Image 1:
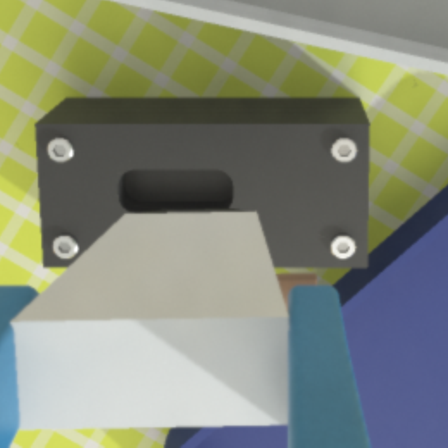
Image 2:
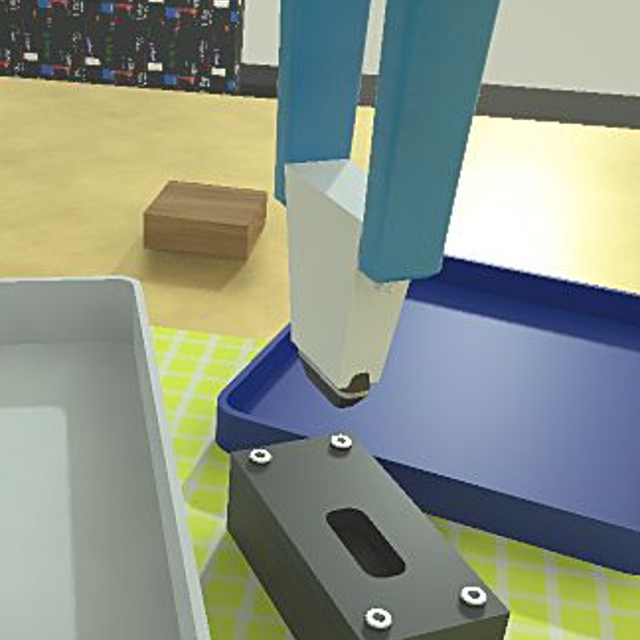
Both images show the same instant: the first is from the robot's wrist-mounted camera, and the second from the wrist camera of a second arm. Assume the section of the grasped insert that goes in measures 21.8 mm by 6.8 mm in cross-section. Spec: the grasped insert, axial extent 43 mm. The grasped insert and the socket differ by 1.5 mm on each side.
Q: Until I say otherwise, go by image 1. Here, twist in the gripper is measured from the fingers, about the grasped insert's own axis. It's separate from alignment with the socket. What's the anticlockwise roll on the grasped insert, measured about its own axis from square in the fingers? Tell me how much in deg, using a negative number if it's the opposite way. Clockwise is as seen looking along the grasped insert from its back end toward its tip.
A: 1

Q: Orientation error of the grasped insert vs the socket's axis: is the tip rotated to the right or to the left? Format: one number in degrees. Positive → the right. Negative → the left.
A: 0

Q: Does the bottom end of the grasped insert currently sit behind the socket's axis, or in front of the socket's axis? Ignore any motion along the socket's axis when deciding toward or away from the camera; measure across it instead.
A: In front

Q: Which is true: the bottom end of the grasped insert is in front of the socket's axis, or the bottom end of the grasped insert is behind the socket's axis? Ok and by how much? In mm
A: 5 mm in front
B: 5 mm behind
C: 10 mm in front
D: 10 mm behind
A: C

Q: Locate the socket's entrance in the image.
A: (175, 191)

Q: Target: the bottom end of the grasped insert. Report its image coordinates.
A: (196, 222)

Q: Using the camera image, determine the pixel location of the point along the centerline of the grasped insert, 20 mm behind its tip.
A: (180, 277)

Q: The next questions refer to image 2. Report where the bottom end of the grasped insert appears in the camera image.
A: (330, 389)

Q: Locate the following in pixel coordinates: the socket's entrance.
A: (364, 541)

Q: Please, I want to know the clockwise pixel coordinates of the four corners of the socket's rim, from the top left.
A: (319, 513), (358, 505), (412, 572), (371, 581)

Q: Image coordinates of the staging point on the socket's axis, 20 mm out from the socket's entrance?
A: (375, 466)

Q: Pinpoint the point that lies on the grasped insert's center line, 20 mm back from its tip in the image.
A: (340, 301)

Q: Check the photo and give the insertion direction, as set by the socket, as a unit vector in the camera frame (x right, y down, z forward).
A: [-0.04, 0.84, 0.53]

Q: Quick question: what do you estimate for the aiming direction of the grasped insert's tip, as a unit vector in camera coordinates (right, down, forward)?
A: [-0.04, 0.84, 0.53]

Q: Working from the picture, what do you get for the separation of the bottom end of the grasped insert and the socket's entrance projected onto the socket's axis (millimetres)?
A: 35

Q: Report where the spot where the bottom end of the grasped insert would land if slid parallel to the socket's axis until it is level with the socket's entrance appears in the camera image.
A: (314, 524)

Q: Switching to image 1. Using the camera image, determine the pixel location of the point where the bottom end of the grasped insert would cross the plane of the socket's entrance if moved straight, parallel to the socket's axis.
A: (216, 156)

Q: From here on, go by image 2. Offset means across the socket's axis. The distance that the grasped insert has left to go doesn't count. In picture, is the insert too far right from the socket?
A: No
